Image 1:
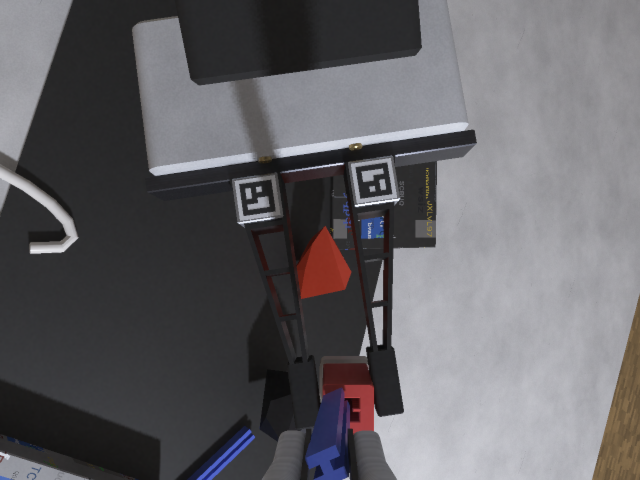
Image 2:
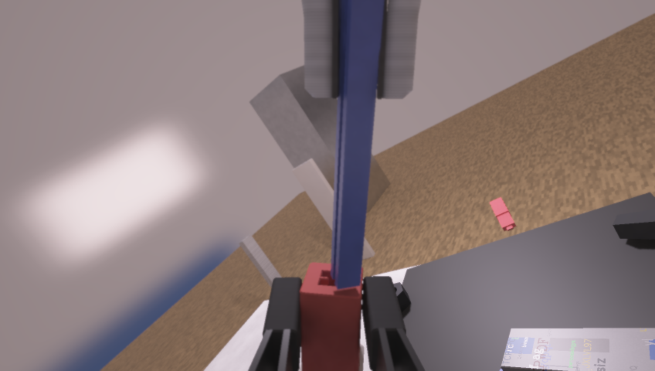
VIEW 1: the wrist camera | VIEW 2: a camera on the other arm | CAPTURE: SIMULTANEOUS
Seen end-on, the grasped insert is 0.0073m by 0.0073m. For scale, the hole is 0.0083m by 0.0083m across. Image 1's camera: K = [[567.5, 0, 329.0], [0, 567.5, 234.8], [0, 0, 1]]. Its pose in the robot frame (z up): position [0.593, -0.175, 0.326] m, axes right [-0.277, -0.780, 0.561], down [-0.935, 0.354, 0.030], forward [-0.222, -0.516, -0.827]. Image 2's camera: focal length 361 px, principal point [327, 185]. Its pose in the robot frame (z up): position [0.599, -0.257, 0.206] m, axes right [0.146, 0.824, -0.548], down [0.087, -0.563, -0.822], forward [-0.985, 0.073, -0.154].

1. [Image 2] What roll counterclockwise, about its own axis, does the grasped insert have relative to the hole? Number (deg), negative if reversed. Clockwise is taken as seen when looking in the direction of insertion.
23.6

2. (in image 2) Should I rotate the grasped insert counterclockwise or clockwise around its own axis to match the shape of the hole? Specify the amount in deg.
Clockwise, 23.6°

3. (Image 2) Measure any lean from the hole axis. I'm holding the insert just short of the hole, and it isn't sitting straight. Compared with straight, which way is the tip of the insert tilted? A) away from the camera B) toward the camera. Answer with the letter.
A

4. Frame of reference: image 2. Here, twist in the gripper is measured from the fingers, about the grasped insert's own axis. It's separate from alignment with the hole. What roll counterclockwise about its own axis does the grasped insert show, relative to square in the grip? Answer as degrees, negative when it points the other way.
23.5

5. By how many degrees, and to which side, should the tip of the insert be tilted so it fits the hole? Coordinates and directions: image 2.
1.6° to the right

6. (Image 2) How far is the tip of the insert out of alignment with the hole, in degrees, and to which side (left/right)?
1.6 degrees, left

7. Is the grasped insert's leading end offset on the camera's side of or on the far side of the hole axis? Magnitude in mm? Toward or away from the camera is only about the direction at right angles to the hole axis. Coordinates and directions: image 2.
Camera's side, 4.3 mm

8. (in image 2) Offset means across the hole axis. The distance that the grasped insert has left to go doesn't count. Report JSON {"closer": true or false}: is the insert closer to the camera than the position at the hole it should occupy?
{"closer": true}

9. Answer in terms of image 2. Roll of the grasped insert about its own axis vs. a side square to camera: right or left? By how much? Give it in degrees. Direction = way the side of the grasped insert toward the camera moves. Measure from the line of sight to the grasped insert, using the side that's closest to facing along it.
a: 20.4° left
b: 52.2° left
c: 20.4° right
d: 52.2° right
c

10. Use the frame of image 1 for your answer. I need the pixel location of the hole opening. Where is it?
[348, 409]

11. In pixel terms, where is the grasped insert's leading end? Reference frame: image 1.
[336, 400]

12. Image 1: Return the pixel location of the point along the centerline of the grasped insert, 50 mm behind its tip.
[331, 434]

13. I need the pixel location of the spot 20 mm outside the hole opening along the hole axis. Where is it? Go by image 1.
[350, 428]

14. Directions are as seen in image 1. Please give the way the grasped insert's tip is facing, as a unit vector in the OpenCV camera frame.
[0.04, 0.11, 0.99]

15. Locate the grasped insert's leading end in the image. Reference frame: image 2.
[345, 280]

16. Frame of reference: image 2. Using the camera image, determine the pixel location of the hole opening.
[333, 278]

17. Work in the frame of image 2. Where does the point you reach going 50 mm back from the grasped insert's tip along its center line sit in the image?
[354, 120]

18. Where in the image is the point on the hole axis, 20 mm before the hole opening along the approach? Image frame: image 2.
[333, 220]

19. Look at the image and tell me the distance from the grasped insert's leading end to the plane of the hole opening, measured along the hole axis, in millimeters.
2.2 mm

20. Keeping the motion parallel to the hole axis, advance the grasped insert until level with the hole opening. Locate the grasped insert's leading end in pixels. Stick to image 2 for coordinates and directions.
[344, 286]

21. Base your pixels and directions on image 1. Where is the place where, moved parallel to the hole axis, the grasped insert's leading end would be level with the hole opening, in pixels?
[336, 399]

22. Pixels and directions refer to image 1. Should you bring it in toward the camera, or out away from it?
Out away from it

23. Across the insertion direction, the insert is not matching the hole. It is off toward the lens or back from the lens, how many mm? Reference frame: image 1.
Toward the lens, 4.2 mm.

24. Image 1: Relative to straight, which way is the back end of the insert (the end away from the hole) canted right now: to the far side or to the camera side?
Camera side

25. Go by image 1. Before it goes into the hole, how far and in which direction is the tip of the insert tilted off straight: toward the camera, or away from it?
6.4° away from the camera
